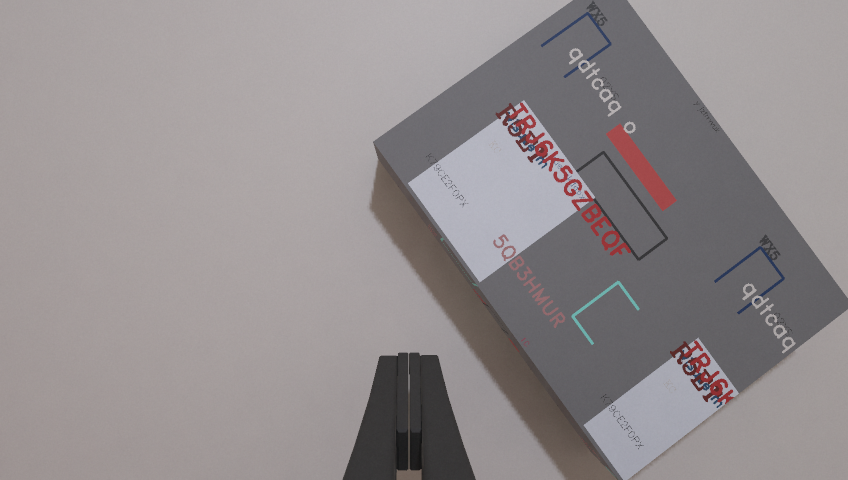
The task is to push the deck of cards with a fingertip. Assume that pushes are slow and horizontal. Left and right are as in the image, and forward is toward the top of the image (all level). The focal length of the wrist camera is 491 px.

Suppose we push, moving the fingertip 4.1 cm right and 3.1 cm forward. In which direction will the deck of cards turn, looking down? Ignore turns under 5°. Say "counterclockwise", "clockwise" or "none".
none
